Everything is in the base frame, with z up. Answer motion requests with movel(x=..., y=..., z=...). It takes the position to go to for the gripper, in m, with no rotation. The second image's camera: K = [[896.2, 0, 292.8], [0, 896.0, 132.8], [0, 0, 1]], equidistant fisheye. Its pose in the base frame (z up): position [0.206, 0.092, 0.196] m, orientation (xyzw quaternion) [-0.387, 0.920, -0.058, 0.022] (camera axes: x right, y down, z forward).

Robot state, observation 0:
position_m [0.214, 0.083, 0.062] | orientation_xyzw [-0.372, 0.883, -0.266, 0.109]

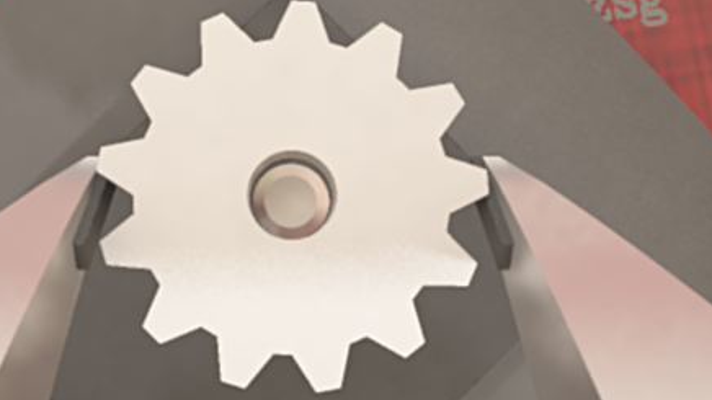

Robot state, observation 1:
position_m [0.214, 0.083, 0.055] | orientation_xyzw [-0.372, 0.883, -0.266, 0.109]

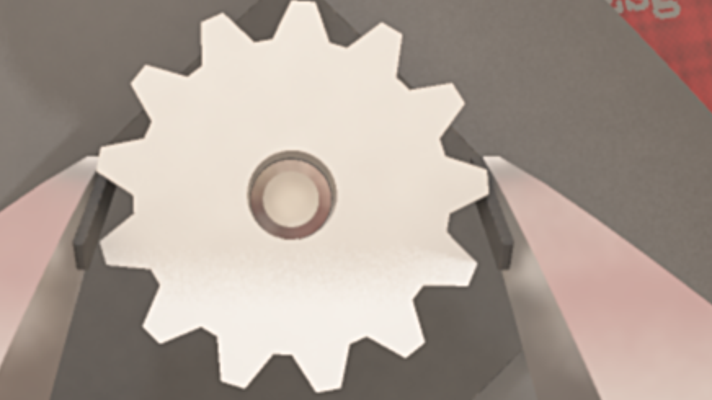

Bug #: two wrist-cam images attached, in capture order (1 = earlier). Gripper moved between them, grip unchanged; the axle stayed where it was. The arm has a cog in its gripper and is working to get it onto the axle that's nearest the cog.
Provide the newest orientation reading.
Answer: [-0.372, 0.883, -0.266, 0.109]
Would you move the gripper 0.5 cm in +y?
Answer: movel(x=0.214, y=0.088, z=0.055)
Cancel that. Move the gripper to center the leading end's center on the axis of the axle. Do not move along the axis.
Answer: movel(x=0.214, y=0.083, z=0.055)
